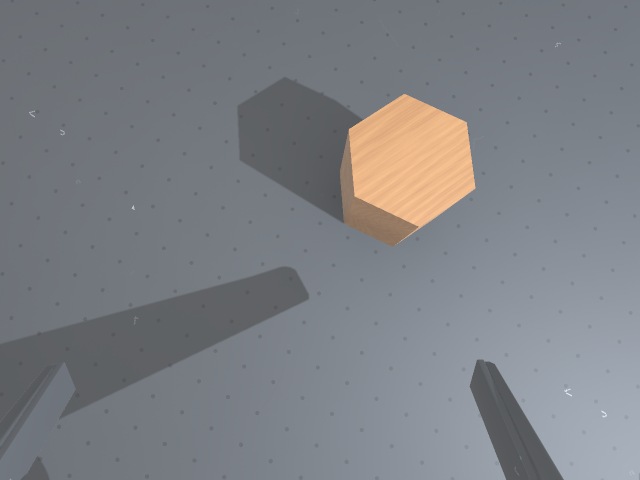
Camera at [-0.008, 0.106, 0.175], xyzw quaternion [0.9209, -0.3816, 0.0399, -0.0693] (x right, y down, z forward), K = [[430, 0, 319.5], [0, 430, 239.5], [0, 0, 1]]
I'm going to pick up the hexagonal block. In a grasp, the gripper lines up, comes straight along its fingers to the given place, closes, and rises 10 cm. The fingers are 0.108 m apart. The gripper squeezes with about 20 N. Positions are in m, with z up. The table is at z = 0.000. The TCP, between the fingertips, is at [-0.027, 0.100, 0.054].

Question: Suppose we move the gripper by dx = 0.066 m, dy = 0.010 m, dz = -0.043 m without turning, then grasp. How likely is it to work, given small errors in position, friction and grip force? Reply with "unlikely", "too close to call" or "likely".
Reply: likely

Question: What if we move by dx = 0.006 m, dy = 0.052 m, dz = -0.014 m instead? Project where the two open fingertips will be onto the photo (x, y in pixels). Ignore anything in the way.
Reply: [1, 232] and [347, 233]

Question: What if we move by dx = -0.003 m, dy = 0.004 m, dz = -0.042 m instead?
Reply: [120, 355] and [416, 353]

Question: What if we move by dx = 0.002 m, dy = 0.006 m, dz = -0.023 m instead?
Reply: [104, 346] and [437, 344]
